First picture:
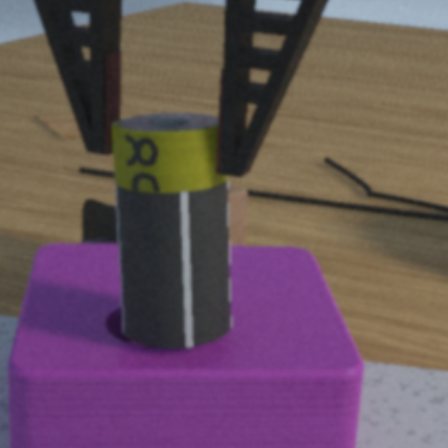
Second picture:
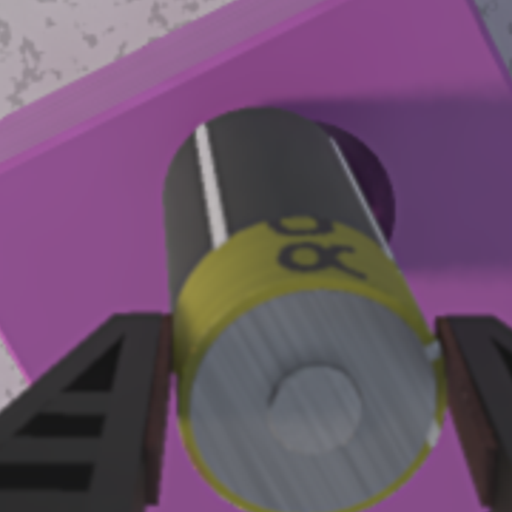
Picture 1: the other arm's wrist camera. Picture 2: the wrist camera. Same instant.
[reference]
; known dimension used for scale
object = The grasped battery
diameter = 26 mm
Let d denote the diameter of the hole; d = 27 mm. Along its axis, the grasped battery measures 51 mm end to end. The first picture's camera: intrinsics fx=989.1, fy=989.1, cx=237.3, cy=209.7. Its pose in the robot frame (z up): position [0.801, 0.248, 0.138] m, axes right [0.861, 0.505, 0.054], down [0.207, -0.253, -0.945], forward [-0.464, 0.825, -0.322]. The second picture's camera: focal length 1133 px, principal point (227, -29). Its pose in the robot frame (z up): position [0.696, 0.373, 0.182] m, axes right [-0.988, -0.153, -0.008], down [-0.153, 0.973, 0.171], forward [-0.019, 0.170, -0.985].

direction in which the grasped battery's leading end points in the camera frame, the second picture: [-0.08, -0.20, 0.98]

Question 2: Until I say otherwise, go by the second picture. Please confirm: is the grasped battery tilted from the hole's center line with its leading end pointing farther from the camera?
no
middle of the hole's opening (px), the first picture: (160, 323)

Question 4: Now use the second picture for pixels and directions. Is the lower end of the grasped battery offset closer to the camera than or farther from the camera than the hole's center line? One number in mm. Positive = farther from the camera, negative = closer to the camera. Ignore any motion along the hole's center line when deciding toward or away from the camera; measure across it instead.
-3.5

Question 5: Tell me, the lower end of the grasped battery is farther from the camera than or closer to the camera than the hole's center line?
closer
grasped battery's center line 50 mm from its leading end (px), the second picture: (314, 404)
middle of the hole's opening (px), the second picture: (298, 212)

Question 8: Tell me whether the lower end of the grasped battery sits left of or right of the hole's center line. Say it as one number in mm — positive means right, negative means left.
-5.5

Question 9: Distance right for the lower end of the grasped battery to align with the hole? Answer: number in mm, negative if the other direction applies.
5.5
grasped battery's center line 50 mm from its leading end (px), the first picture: (169, 121)
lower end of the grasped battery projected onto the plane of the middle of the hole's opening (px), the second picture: (256, 192)
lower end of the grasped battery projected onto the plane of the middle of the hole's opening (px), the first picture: (177, 332)
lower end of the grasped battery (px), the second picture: (256, 195)

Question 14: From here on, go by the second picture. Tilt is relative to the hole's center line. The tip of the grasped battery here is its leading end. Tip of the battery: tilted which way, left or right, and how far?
5° to the left

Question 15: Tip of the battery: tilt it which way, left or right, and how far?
5° to the right
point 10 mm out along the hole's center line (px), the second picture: (302, 241)
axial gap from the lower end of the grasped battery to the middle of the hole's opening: 1.3 mm
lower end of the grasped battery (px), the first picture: (177, 327)

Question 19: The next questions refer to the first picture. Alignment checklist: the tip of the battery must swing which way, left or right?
left

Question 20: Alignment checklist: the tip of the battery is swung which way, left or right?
right

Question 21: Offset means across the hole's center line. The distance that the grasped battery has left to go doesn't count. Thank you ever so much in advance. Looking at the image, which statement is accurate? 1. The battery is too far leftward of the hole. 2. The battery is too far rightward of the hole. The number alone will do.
2
